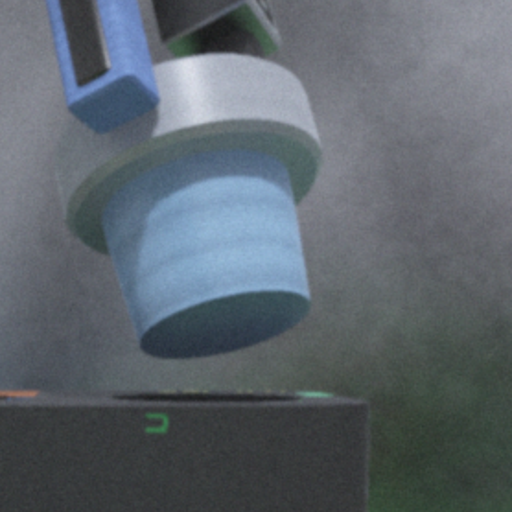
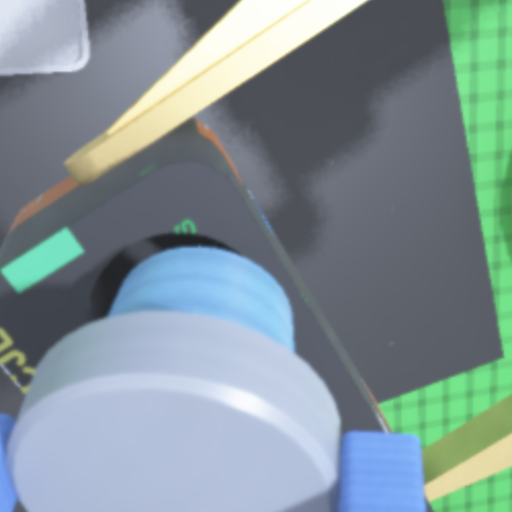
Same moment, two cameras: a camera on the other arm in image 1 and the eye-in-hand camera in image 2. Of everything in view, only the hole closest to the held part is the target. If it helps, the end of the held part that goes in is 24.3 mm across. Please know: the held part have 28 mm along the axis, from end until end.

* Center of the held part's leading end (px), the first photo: (224, 327)
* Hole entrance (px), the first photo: (204, 397)
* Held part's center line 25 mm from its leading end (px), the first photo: (182, 153)
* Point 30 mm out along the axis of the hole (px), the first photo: (207, 164)
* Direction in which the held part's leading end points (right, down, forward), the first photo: [0.18, 0.95, -0.25]
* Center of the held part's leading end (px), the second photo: (204, 319)
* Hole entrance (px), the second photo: (179, 321)
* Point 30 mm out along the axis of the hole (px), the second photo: (188, 429)
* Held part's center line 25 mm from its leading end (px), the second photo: (175, 477)
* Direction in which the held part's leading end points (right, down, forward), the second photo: [0.09, -0.71, 0.70]
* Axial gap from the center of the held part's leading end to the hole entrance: 9.0 mm
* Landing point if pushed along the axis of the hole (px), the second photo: (200, 293)
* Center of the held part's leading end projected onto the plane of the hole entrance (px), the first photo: (223, 399)
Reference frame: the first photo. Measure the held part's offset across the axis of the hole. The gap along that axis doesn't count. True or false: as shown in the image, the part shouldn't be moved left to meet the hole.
False
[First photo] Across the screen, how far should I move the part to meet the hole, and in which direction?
2.4 mm to the left
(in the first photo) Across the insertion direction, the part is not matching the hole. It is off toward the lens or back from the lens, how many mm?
Toward the lens, 4.2 mm.
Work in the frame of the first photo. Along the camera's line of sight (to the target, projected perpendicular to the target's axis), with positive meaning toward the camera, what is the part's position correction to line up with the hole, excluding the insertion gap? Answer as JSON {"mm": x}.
{"mm": -4.2}
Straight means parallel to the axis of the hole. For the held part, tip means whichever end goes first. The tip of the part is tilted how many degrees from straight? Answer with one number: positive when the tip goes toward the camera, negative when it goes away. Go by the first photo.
+18°
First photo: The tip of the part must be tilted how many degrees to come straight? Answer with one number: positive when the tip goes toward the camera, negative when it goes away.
-18°
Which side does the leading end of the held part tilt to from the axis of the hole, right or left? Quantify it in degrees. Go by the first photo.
Right, 13°
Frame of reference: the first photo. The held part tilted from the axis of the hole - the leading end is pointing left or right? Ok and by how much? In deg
Right, 13°
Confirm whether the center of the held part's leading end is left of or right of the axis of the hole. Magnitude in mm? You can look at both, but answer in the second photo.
Right, 3.2 mm
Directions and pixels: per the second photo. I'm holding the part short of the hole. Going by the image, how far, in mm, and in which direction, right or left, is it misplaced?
3.2 mm, right
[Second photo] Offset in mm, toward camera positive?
3.6 mm
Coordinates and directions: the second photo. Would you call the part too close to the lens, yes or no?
Yes
